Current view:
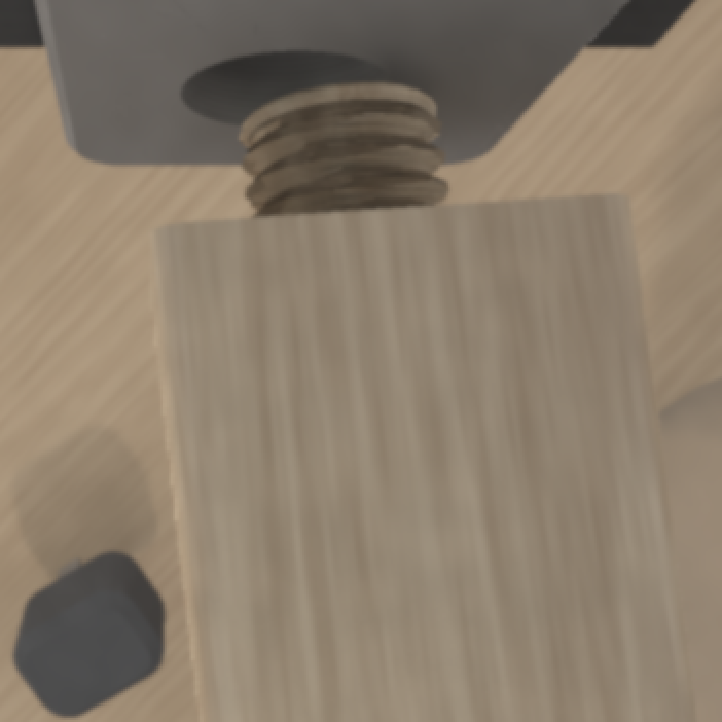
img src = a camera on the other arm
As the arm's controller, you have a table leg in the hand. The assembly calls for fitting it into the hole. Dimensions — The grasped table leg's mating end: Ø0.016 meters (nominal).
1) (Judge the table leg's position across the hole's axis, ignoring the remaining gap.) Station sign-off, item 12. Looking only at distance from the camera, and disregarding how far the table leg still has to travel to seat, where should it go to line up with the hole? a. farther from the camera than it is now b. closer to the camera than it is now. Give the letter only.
a

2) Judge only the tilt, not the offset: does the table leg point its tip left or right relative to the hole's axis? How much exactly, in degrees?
left, 4°

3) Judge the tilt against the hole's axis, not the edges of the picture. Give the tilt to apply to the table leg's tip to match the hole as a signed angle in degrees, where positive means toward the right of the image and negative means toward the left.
+4°
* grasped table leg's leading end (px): (336, 116)
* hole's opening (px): (285, 92)
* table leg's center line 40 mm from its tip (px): (401, 651)
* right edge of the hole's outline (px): (391, 86)
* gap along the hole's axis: 2.6 mm
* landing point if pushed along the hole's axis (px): (335, 86)
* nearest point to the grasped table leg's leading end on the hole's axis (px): (286, 122)
